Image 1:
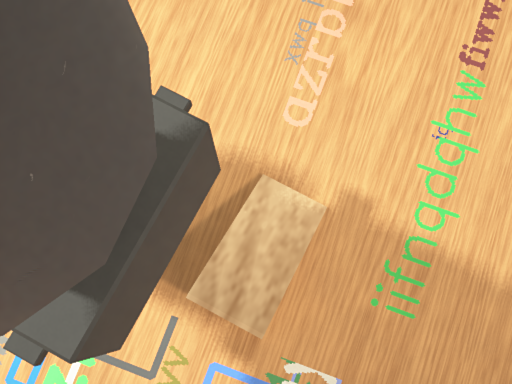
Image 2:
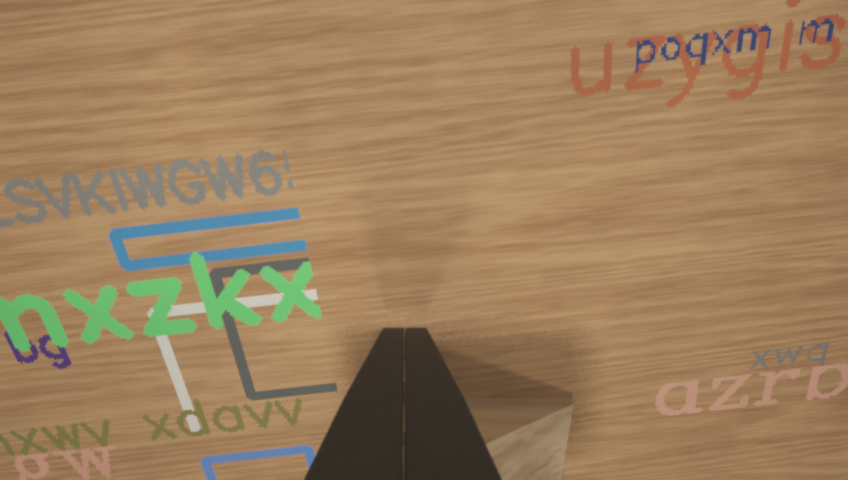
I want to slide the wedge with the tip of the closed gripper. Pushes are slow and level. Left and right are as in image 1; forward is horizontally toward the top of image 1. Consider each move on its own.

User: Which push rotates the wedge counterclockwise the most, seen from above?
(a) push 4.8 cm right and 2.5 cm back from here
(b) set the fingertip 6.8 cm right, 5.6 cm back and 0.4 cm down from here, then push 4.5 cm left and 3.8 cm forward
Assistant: (a)

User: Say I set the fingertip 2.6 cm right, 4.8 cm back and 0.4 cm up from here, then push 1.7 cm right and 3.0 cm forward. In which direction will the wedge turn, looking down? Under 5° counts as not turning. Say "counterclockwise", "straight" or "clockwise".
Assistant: straight

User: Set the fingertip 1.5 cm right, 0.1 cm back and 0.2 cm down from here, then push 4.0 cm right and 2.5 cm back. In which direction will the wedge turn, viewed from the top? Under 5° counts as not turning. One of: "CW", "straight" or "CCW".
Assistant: CCW
